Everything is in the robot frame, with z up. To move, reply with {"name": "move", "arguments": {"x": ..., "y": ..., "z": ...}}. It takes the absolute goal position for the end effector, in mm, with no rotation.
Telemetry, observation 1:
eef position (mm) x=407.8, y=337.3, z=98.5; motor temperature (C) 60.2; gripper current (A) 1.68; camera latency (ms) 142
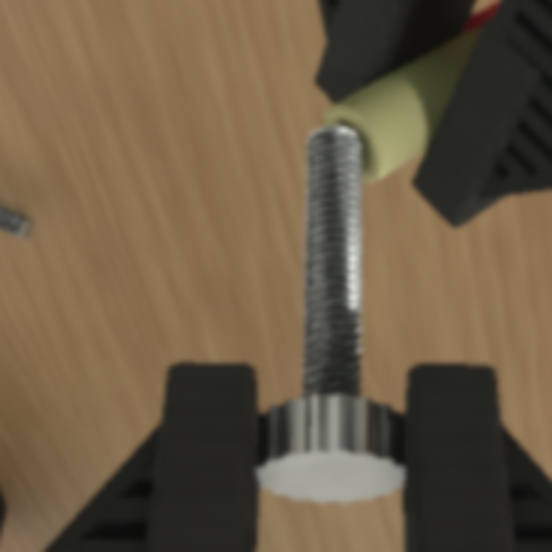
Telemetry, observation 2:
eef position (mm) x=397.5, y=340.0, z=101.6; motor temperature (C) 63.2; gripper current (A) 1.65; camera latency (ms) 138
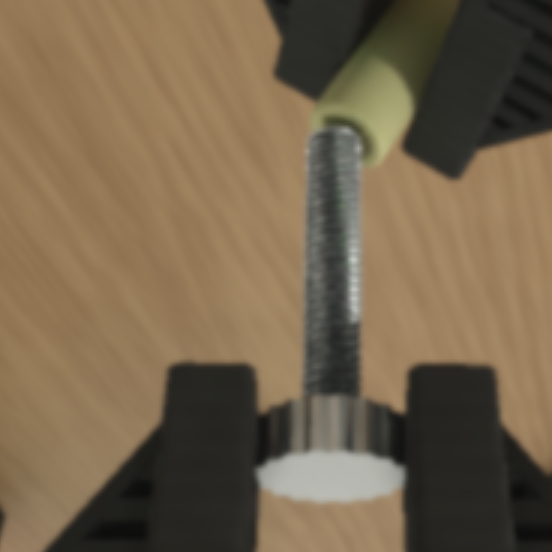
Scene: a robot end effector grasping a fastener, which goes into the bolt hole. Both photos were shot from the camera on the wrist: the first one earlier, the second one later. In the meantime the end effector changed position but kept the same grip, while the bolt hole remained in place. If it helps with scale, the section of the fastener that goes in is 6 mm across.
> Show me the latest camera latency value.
138 ms
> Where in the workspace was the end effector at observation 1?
x=407.8, y=337.3, z=98.5
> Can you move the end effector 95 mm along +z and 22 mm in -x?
{"name": "move", "arguments": {"x": 375.5, "y": 340.0, "z": 196.6}}
